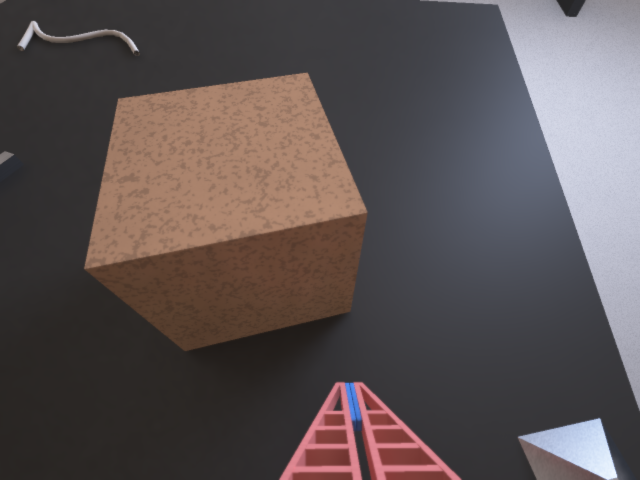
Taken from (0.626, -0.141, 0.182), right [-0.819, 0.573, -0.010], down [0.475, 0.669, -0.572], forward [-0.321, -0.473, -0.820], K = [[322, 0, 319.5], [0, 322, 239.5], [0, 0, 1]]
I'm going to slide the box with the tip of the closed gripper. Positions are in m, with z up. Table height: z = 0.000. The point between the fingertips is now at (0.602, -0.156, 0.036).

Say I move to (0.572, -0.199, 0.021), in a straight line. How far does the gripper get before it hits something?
About 0.046 m

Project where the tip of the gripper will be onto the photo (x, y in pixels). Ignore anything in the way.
(342, 290)

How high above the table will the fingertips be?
0.021 m
